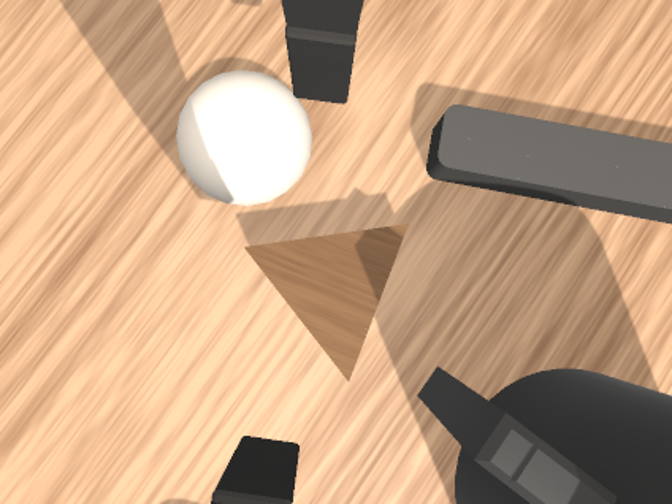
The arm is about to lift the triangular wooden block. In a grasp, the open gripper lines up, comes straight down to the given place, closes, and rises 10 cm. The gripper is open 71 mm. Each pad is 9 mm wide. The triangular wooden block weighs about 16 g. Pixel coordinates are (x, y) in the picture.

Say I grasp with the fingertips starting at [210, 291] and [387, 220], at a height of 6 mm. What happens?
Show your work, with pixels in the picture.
Way in: a finger hits the triangular wooden block at [397, 225].
Answer: A finger hits the triangular wooden block on the way in.
